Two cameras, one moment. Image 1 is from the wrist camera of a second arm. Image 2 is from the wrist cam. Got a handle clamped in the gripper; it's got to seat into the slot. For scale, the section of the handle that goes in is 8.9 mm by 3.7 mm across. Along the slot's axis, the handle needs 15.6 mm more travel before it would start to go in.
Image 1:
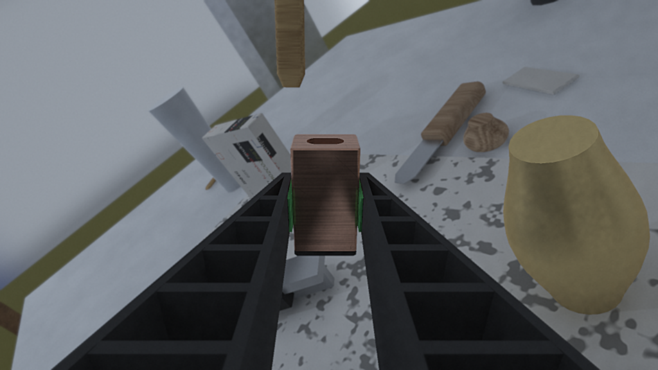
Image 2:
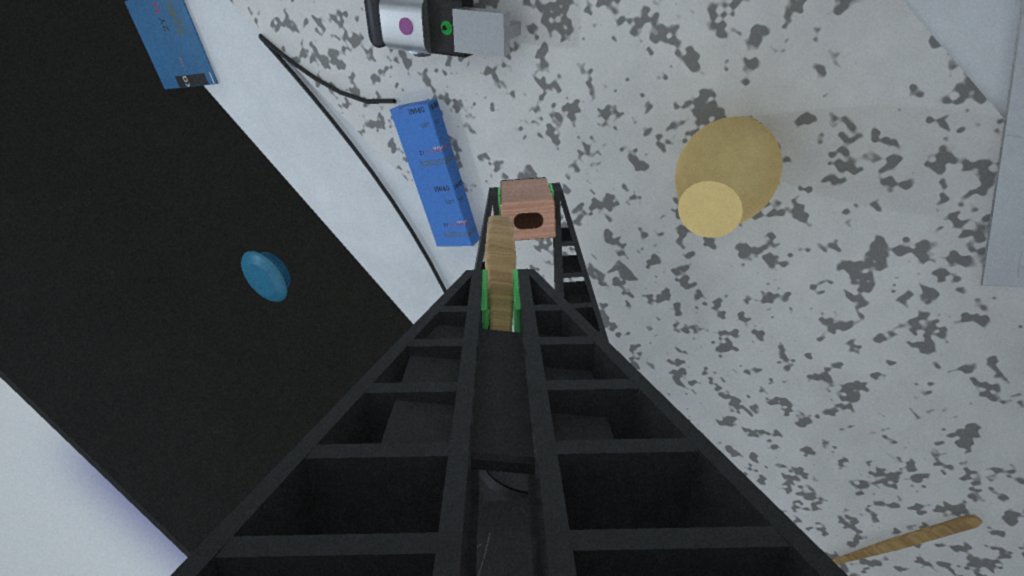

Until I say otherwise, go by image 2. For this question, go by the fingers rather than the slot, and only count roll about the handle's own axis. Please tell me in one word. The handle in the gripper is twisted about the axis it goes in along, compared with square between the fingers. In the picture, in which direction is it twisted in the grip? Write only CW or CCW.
CW

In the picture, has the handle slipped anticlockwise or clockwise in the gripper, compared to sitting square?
clockwise

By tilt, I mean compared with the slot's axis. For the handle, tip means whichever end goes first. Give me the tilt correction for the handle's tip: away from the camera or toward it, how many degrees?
Toward the camera, 5°

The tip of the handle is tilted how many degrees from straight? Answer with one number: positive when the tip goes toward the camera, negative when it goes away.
-5°

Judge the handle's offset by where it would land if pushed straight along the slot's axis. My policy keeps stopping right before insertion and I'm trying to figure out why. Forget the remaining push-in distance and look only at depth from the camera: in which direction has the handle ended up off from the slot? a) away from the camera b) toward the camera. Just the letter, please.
b

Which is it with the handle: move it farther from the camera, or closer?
Move it farther from the camera, 6.8 mm.

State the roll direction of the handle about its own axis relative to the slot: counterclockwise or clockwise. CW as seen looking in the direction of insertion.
clockwise

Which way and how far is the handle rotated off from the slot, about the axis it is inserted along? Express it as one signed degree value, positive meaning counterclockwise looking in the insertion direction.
-10°
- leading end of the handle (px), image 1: (291, 87)
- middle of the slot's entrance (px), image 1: (325, 141)
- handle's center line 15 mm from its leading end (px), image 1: (290, 36)
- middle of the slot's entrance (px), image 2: (528, 220)
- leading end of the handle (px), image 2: (500, 218)
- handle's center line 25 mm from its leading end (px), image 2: (500, 235)
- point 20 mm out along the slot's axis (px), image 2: (531, 237)
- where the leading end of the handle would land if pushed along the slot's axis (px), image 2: (500, 206)
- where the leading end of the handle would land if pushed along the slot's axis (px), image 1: (293, 135)

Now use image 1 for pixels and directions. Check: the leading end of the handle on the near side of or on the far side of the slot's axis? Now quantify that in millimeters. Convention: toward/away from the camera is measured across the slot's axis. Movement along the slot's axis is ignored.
7.0 mm to the far side

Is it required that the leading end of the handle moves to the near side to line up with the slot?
yes
